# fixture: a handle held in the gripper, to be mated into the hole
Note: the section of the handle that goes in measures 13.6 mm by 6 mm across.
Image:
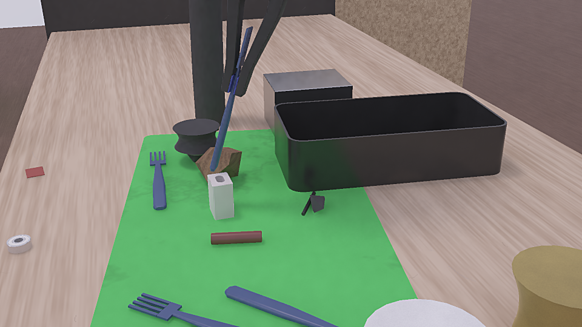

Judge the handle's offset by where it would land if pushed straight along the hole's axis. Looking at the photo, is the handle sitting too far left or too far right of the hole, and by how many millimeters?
Too far left, 6.2 mm
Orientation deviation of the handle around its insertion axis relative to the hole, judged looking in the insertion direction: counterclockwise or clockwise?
clockwise
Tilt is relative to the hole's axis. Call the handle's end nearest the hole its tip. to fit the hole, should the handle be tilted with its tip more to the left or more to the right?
right
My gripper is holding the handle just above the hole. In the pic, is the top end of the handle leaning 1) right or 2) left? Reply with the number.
1
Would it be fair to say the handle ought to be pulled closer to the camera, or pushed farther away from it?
pulled
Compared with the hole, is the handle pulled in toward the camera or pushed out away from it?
Pushed out
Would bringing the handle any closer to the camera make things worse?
No
